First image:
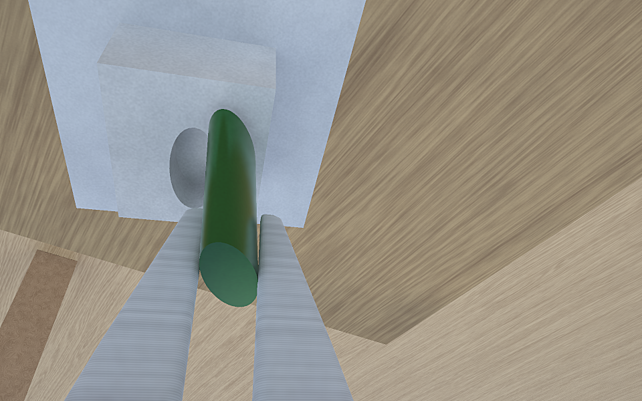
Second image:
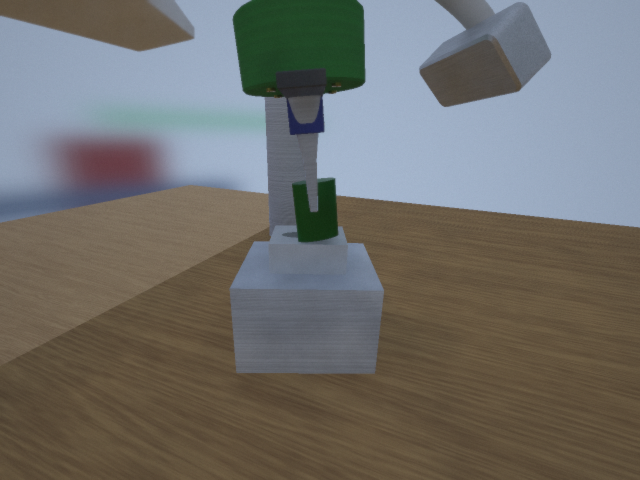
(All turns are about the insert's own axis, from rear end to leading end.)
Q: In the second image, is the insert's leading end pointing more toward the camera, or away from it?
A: Away

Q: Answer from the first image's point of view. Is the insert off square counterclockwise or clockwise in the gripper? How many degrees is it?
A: Counterclockwise, 15°
